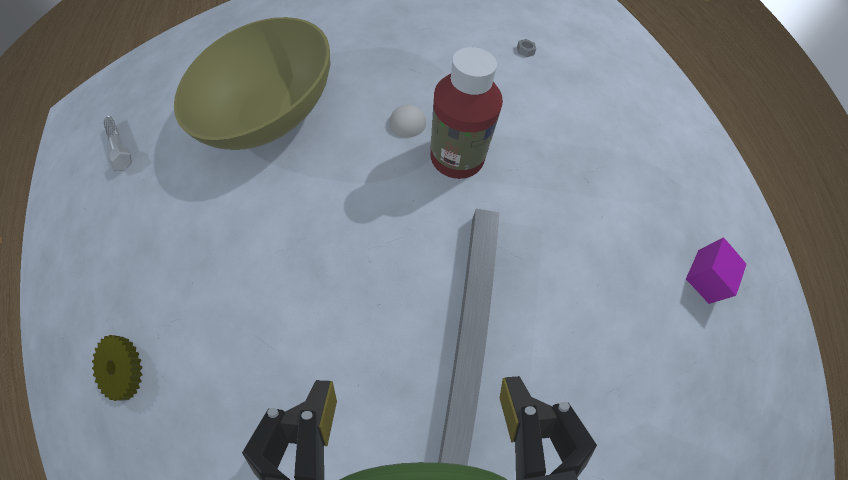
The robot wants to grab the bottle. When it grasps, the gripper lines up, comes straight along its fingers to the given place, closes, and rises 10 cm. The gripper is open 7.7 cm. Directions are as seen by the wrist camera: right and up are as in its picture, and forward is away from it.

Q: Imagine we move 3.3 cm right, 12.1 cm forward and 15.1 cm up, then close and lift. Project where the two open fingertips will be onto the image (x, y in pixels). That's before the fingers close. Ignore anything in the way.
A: (413, 136) and (509, 138)

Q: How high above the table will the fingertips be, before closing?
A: 3.6 cm

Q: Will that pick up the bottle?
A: Yes.

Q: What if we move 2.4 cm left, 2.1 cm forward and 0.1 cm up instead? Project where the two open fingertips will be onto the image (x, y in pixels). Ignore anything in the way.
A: (300, 371) and (446, 372)

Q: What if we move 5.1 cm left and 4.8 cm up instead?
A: (229, 286) and (388, 288)

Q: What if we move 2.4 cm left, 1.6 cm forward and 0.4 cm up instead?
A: (297, 368) and (448, 369)

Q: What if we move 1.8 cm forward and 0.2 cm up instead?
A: (343, 373) and (493, 370)
